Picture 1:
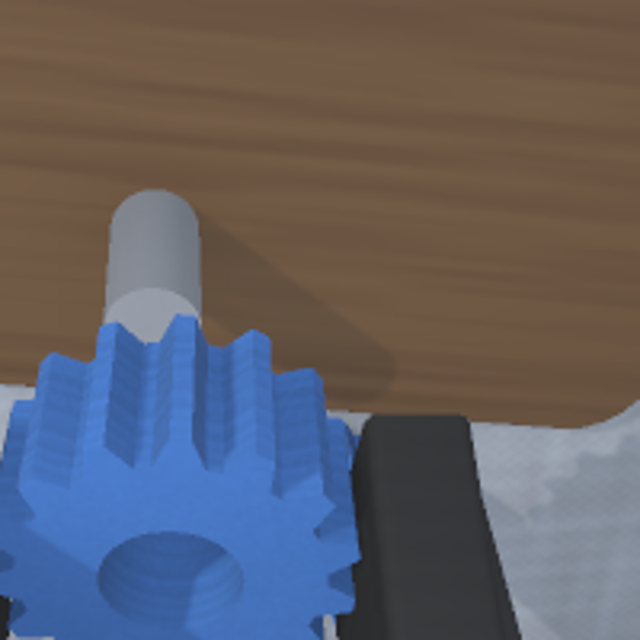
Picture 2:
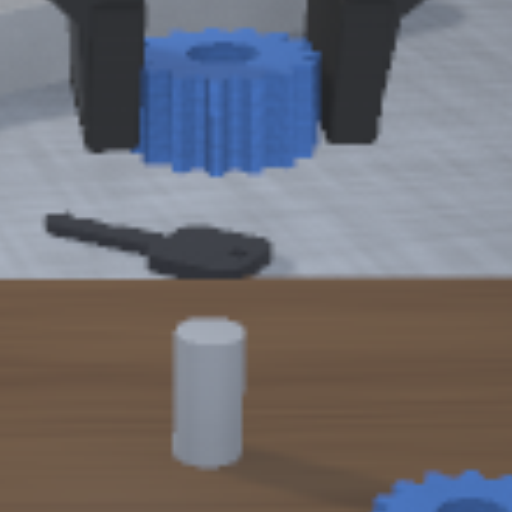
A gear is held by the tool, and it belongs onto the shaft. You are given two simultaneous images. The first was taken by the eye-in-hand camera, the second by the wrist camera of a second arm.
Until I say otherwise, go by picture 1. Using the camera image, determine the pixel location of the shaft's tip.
(152, 330)
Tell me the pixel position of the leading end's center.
(176, 456)
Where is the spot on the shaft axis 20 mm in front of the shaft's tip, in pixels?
(150, 452)
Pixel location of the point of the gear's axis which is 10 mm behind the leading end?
(172, 539)
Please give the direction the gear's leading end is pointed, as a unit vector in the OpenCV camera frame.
[0.03, -0.73, 0.69]
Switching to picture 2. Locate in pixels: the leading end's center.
(223, 144)
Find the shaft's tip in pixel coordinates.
(210, 331)
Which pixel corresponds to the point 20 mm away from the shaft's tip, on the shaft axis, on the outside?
(213, 209)
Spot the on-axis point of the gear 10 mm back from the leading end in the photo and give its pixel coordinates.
(223, 82)
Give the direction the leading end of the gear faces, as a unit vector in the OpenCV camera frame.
[0.00, 0.94, 0.33]
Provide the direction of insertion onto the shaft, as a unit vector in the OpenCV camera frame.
[-0.03, 0.95, 0.33]
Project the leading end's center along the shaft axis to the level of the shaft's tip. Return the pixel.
(218, 313)
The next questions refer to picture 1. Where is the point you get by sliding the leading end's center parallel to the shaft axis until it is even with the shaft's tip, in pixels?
(175, 277)
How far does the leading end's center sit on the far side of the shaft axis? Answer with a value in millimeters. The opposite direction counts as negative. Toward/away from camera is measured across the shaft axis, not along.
-6.8
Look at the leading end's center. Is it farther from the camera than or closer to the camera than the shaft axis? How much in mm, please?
Closer, 6.8 mm
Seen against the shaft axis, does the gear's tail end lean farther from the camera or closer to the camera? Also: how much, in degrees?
0 deg
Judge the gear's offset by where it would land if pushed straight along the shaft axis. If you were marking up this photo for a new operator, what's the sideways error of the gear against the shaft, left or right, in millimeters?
Right, 2.4 mm
